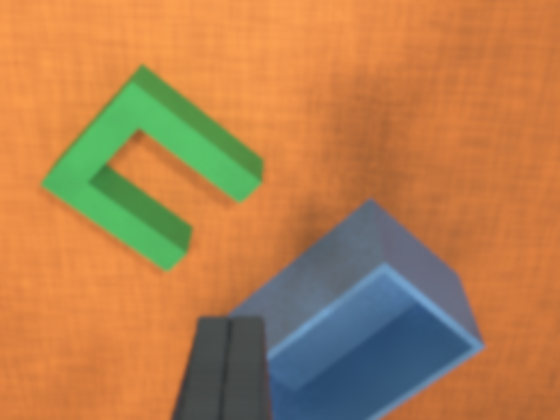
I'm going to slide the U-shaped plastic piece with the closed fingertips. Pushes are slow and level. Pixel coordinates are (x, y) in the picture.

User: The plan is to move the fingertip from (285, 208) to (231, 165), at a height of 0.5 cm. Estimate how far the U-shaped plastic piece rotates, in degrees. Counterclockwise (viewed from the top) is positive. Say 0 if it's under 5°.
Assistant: 12
